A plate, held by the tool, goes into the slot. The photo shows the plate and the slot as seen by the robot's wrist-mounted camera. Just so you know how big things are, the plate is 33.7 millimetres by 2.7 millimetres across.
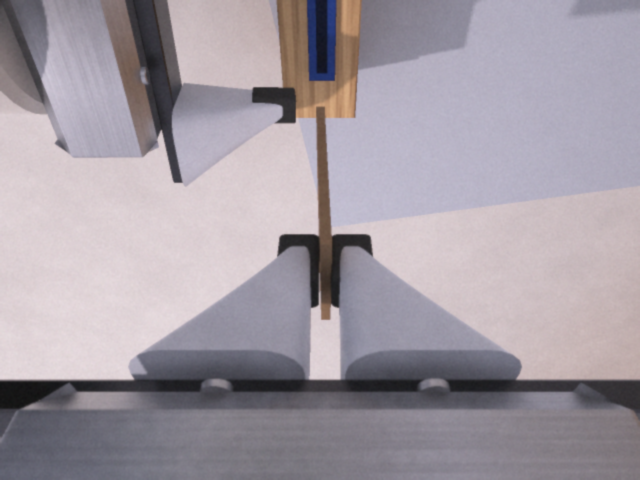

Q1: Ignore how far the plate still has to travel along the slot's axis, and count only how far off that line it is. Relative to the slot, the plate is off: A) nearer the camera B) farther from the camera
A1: B
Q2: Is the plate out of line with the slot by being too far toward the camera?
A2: No
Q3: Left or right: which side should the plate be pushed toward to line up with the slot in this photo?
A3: left
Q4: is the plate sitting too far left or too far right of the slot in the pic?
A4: too far right
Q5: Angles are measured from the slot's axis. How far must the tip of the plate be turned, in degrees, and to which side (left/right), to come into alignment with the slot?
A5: 3 degrees, right
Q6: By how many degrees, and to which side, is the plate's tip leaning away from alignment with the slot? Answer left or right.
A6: 3 degrees, left
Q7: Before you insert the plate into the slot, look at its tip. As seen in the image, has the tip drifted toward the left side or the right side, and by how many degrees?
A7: The left side, 3 degrees
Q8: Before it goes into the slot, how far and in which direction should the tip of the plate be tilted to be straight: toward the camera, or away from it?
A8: 6° away from the camera
